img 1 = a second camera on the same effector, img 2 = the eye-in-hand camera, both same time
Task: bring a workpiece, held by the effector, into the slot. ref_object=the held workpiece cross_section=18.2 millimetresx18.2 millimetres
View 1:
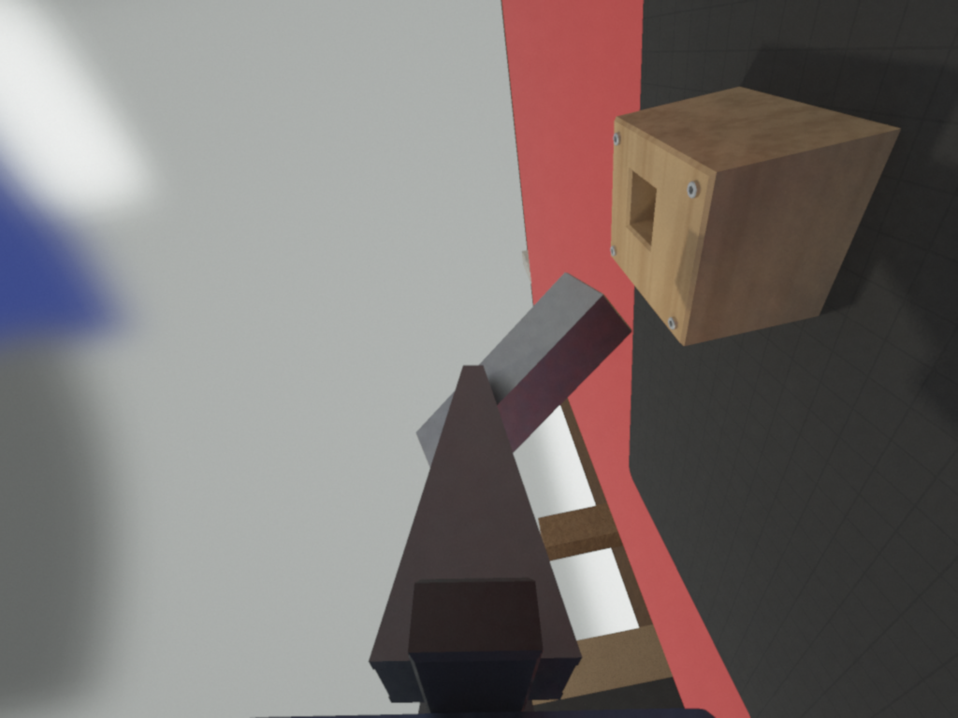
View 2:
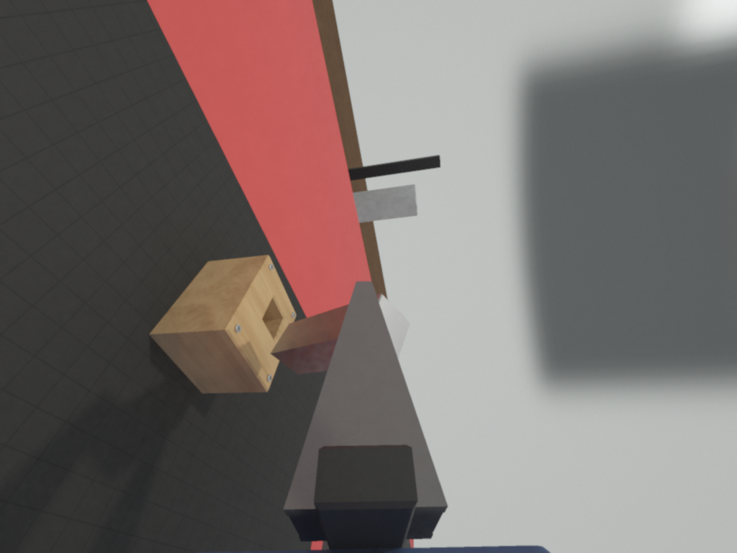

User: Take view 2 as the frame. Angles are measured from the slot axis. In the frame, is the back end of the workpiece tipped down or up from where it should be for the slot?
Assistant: up
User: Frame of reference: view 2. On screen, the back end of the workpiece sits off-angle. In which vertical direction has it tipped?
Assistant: Up
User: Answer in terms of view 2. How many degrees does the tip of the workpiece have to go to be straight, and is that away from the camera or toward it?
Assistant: 34°, toward the camera
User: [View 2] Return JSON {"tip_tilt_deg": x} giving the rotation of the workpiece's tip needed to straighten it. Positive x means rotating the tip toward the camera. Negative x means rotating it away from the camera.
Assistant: {"tip_tilt_deg": 34}
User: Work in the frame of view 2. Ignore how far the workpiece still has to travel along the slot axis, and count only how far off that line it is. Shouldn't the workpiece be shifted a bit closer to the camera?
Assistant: No
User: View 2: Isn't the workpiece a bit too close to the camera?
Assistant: Yes
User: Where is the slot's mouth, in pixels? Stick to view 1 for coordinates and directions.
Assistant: (639, 209)
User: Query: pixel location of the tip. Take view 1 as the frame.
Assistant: (599, 300)
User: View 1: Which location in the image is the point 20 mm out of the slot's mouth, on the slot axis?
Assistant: (580, 223)
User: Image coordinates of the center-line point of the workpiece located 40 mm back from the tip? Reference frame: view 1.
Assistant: (504, 399)
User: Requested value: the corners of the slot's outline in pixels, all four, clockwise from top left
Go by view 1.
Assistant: (629, 171), (655, 190), (649, 248), (626, 225)
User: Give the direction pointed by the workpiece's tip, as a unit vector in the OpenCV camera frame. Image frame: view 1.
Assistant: [0.67, -0.73, -0.13]
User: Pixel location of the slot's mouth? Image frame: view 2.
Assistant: (274, 318)
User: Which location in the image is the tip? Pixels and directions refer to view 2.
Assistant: (292, 348)
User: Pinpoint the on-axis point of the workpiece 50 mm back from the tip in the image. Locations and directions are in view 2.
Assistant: (358, 334)
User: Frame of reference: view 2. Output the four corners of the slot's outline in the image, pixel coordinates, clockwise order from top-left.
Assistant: (273, 296), (284, 317), (275, 340), (263, 319)
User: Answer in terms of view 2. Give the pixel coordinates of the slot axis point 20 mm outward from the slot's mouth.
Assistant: (305, 316)
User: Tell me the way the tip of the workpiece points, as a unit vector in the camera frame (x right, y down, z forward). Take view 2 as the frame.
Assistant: [-0.69, 0.27, 0.68]
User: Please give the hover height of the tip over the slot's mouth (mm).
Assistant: 25 mm
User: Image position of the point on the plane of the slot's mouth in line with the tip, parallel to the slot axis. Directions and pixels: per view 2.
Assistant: (249, 350)
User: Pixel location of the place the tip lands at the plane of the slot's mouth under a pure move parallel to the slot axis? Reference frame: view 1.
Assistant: (683, 281)
